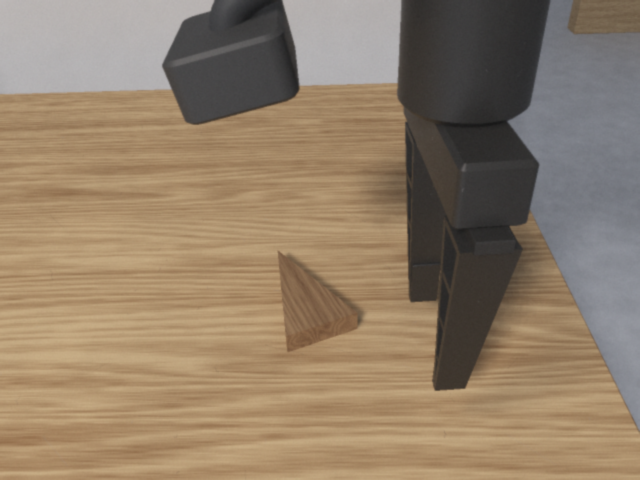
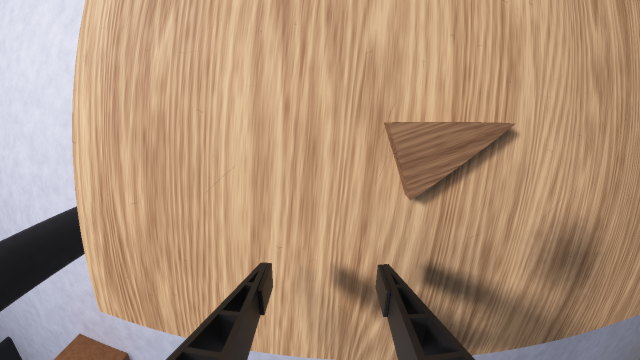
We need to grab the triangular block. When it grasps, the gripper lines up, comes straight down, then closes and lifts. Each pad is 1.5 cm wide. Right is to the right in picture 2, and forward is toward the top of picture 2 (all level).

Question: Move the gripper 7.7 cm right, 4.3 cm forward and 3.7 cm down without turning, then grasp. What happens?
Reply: A finger hits the triangular block on the way in.

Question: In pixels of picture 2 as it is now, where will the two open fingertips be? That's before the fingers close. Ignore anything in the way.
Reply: [402, 184] and [481, 185]

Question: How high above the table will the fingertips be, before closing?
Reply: 0.5 cm

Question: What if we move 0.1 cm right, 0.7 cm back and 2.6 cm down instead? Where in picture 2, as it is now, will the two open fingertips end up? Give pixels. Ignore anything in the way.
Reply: [281, 265] and [370, 266]
